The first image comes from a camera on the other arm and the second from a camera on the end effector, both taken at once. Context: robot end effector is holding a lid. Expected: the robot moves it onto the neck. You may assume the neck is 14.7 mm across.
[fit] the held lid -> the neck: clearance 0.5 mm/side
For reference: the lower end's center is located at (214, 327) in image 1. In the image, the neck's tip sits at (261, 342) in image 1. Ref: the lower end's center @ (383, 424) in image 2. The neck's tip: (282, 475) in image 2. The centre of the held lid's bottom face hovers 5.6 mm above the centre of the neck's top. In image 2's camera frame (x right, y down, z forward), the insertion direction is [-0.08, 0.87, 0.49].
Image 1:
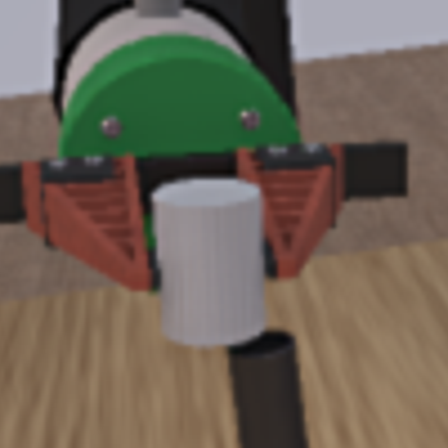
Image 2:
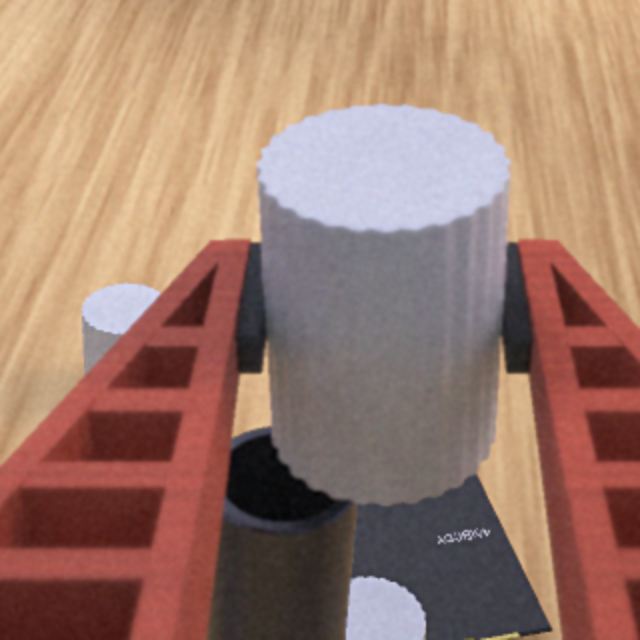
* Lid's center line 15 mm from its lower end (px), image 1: (210, 257)
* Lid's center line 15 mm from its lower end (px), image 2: (383, 294)
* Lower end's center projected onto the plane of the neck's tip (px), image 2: (379, 468)
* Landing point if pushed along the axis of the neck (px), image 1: (217, 352)
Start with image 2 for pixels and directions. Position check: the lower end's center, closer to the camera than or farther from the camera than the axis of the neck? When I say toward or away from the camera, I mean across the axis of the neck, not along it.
Farther
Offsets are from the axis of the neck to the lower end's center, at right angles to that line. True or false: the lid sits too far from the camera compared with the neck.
True
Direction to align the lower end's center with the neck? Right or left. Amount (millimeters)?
9.2 mm left
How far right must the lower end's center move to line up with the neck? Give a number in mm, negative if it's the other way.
-9.2
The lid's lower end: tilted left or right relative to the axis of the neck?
Right
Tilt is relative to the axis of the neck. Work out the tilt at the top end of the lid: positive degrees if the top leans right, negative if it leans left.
-4°
